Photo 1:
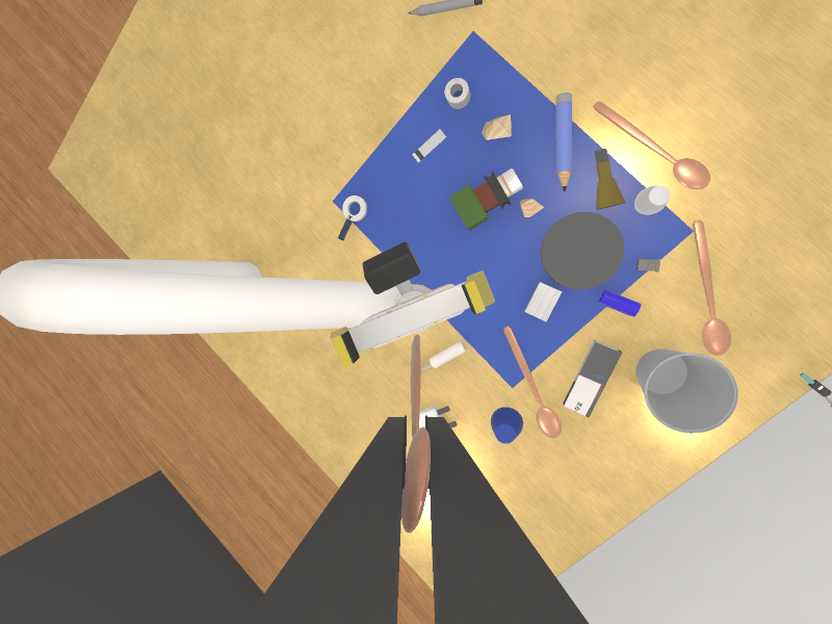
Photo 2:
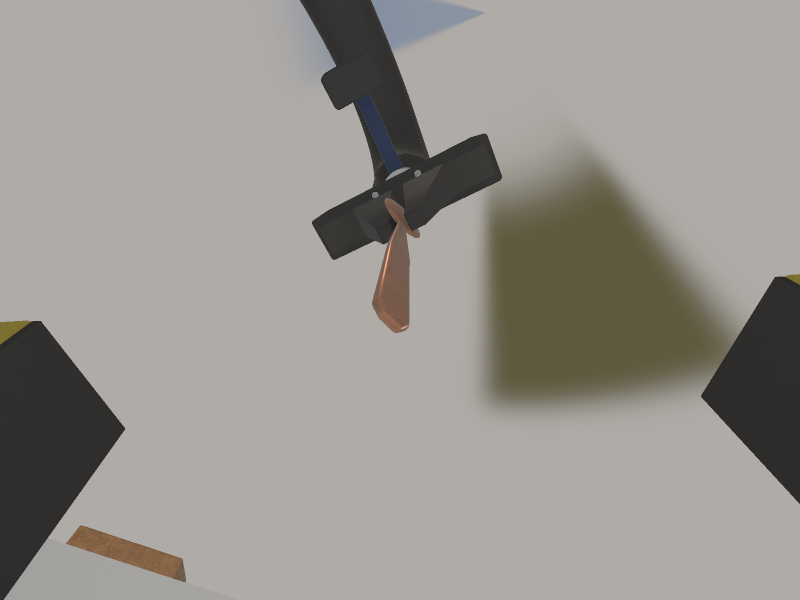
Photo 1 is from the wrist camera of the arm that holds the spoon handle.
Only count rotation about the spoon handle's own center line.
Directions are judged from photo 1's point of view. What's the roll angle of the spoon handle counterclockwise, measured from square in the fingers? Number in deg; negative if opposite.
-17
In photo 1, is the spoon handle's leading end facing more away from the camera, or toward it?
away
